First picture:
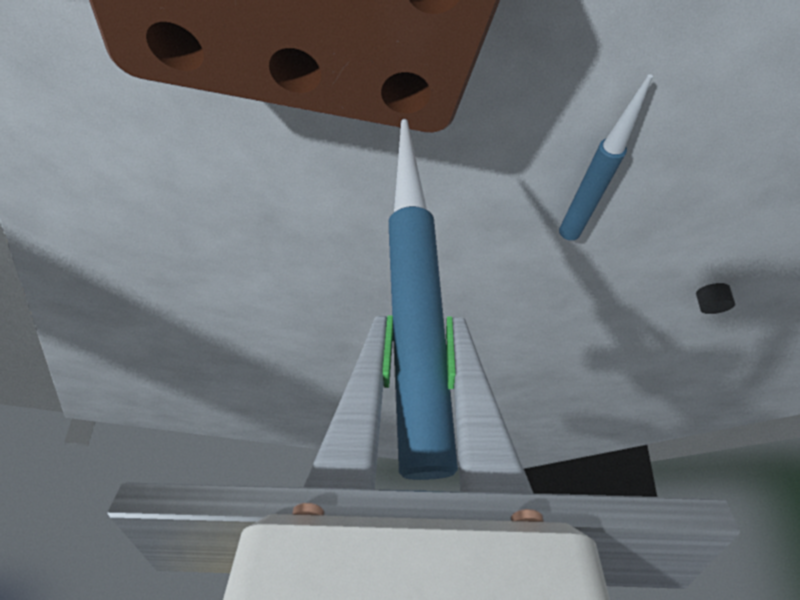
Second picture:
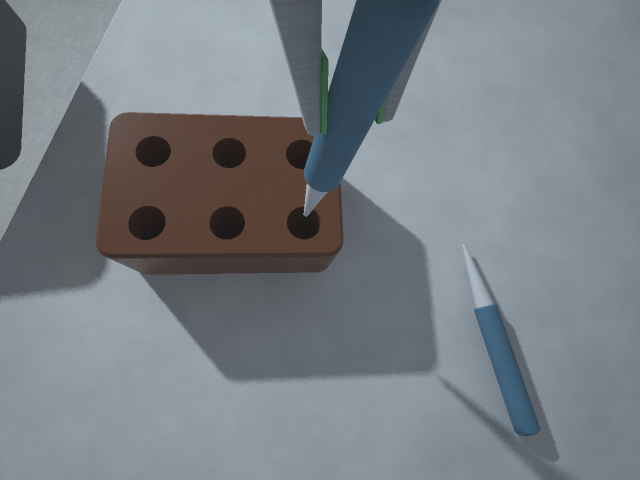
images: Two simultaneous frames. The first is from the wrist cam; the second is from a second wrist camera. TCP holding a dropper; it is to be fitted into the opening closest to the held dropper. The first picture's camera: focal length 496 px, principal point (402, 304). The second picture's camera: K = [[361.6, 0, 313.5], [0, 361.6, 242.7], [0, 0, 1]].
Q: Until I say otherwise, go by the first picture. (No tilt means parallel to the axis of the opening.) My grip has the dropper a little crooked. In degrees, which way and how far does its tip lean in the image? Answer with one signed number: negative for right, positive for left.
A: 4.4°
